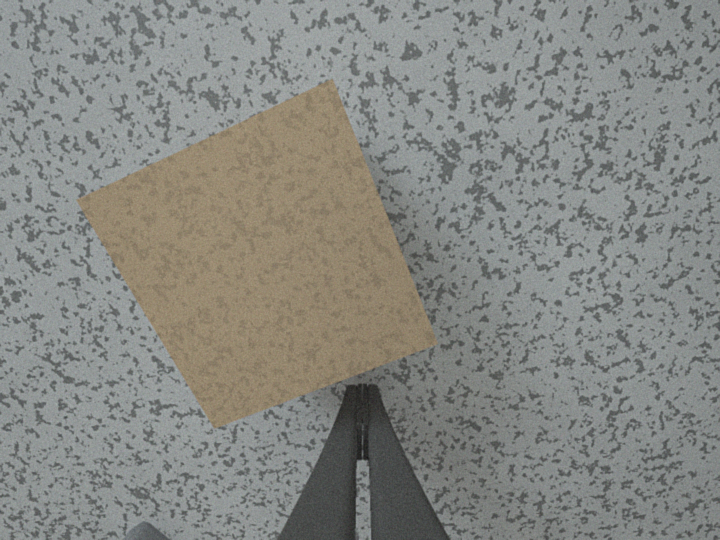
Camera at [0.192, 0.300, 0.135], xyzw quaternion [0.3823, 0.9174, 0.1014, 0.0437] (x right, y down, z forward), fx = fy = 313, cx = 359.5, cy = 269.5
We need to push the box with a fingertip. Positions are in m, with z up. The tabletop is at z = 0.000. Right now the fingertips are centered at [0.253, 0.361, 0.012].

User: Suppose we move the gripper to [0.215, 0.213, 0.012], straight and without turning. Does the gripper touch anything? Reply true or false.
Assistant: true

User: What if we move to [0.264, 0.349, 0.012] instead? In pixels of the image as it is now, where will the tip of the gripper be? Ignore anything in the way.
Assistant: [326, 398]

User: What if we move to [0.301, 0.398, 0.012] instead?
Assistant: [346, 509]
